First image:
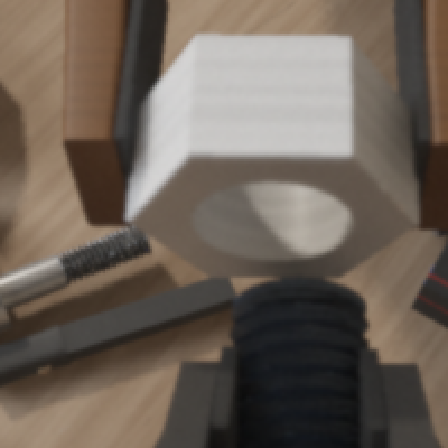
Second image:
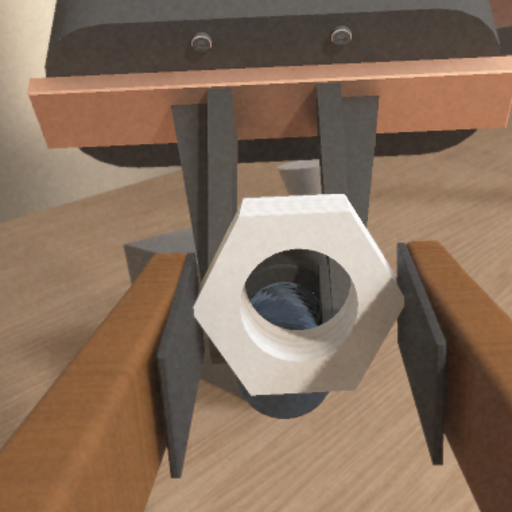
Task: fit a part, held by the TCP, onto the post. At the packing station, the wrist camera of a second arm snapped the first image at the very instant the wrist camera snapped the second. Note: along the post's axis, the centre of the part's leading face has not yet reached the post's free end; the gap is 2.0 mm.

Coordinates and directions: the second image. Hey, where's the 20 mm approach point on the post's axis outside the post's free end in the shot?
(284, 418)

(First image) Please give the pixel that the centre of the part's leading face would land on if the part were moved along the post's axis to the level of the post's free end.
(272, 238)

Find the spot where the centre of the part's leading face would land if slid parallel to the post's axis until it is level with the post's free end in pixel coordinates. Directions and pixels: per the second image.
(297, 277)

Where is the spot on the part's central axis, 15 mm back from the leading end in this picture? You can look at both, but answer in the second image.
(298, 302)

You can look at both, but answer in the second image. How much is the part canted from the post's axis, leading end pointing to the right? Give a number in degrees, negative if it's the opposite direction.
0

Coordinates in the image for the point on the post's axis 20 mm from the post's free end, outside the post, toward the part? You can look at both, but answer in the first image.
(301, 184)

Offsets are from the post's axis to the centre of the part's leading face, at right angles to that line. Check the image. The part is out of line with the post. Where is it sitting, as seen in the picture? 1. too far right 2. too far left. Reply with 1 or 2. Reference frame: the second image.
1

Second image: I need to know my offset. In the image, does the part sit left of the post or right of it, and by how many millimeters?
Right of it, 2.9 mm

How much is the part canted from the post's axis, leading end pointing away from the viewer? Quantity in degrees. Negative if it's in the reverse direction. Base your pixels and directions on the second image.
0

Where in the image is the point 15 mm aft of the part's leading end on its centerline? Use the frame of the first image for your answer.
(275, 125)

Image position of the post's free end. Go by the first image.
(299, 304)

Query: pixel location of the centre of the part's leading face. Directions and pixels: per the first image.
(272, 224)

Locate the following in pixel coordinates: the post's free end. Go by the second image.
(284, 376)

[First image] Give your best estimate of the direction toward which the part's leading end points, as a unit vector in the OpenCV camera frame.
[-0.01, 0.89, -0.46]

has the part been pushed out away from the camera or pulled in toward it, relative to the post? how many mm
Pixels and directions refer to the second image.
pulled in toward the camera, 20.3 mm

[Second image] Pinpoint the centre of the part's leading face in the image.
(297, 279)

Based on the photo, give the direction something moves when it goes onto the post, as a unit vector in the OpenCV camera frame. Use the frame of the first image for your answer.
[-0.01, 0.89, -0.46]
